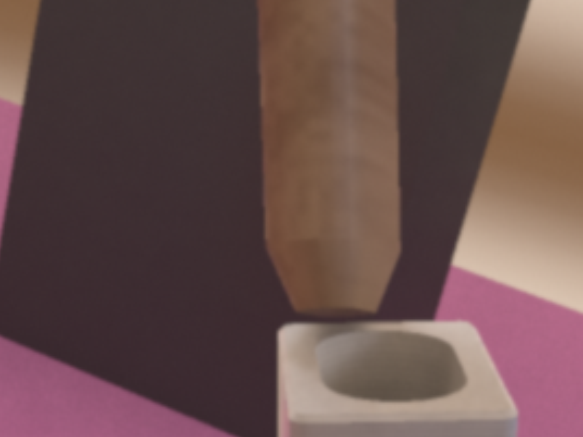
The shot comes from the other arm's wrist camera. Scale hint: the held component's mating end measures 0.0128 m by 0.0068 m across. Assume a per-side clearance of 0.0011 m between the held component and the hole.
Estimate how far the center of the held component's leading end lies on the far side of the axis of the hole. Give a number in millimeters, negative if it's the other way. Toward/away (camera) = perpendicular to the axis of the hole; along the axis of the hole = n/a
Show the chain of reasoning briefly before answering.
Leading end at (336, 312), hole at (389, 363)
Gap along the axis ≈ 1.4 mm
Pushed straight in, it lands at (336, 333)
Its miss has a component of 30.5 px further from the camera
Scale that way ≈ 4.52 px/mm
Offset = 30.5 / 4.52 = 6.7 mm
Final answer: 6.7
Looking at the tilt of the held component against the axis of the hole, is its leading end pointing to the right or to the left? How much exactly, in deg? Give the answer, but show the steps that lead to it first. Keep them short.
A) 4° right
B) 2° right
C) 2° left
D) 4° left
Leading end at (336, 312)
10 mm back along its center line: (332, 154)
If it were straight, that would be at (338, 154)
The difference has a component of 6.8 px to the left
At about 15.65 px/mm, that's 6.8 / 15.65 = 0.4 mm
Its tail end leans asin(0.4 / 10) = 2° that way, so its leading end points to the right
Final answer: B
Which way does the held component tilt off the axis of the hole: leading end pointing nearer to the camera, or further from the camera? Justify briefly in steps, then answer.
If it were straight, the held component would be seen about 75° from end-on
It's seen about 94° from end-on
Its tail end leans 94 - 75 = 19° further from the camera, so its leading end points nearer to the camera
Final answer: Nearer
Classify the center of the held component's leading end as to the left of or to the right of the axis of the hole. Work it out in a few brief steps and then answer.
Leading end at (336, 312), hole at (389, 363)
Gap along the axis ≈ 1.4 mm
Pushed straight in, it lands at (336, 333)
Its miss has a component of 53.9 px to the left
Scale that way ≈ 15.52 px/mm
Offset = 53.9 / 15.52 = 3.5 mm
Final answer: Left
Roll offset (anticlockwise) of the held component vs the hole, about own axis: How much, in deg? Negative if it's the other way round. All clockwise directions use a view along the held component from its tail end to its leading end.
-23
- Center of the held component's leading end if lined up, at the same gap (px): (390, 341)
